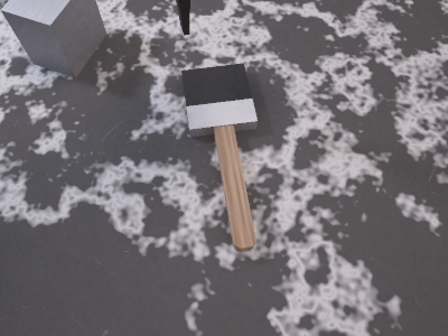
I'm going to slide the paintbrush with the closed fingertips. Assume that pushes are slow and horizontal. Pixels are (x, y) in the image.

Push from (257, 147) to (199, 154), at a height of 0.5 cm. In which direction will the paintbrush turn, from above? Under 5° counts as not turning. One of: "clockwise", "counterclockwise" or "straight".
clockwise
